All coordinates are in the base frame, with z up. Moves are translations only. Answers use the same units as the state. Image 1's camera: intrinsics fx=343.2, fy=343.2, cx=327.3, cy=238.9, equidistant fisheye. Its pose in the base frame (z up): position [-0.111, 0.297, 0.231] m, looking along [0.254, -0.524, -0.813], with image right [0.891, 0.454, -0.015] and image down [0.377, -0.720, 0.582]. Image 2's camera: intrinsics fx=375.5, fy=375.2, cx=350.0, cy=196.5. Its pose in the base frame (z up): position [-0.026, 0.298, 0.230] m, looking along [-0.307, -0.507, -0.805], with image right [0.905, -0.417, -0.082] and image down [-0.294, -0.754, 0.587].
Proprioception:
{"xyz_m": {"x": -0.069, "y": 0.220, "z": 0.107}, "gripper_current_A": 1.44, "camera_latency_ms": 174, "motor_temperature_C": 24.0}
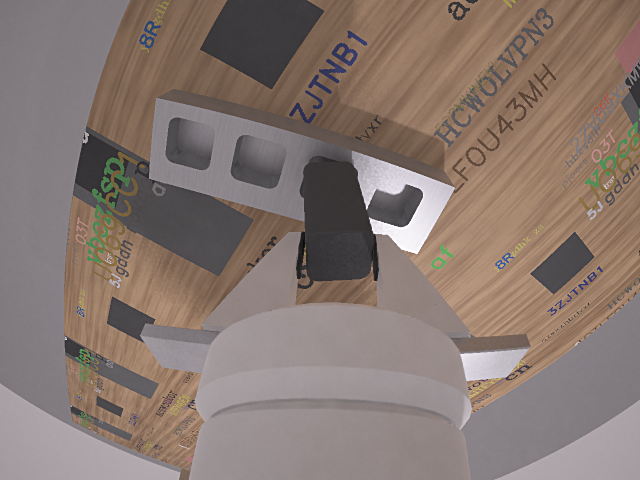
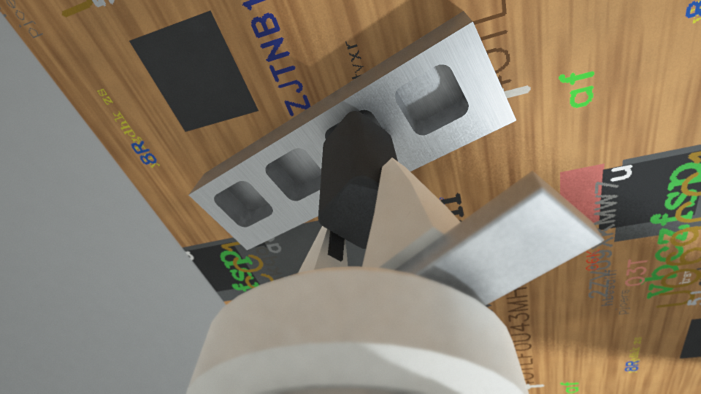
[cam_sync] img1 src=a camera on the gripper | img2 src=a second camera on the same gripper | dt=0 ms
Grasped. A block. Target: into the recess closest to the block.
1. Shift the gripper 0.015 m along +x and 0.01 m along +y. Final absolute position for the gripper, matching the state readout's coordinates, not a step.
{"x": -0.054, "y": 0.230, "z": 0.107}
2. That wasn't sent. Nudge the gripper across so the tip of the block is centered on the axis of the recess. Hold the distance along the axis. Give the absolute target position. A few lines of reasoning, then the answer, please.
Now at {"x": -0.069, "y": 0.220, "z": 0.107}
Move by {"x": 0.000, "y": -0.001, "z": 0.000}
x: -0.069 + 0.000 = -0.069
y: 0.220 - 0.001 = 0.219
z: 0.107 + 0.000 = 0.107
Answer: {"x": -0.069, "y": 0.219, "z": 0.107}
